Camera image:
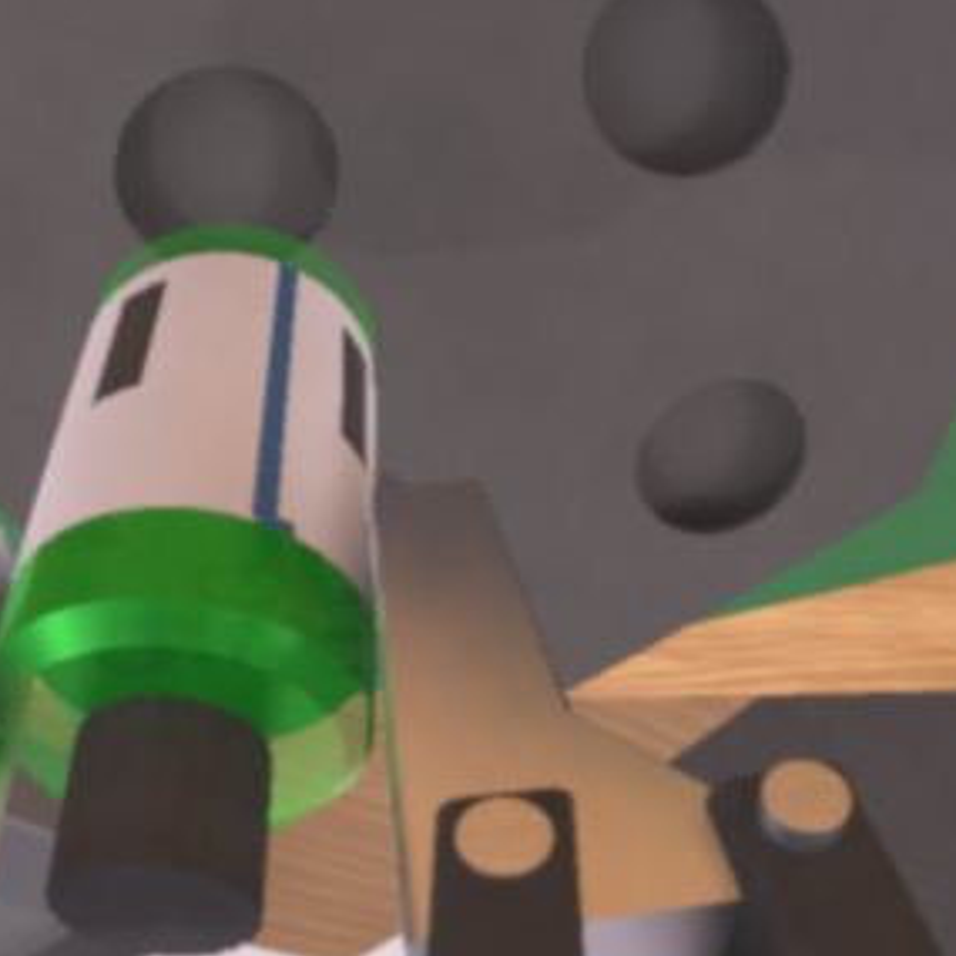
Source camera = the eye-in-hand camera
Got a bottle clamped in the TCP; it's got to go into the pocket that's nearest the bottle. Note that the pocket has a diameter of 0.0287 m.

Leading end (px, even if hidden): (235, 333)
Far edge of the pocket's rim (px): (211, 275)
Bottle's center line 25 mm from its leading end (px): (208, 506)
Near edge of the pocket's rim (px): (241, 66)
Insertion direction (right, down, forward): [-0.01, -0.61, 0.79]
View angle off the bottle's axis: 35°
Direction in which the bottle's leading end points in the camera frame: [0.03, -0.71, 0.70]
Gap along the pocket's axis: 36.2 mm
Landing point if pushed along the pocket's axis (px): (248, 211)
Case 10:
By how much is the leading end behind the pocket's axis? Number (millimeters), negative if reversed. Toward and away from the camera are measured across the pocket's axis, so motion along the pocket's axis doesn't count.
+4.7
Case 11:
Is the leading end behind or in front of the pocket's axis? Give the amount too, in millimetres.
4.7 mm behind
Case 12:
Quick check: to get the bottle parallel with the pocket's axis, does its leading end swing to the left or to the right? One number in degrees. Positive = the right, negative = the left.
-1
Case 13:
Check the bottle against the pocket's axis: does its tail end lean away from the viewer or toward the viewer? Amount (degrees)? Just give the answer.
9° away
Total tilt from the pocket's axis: 9°
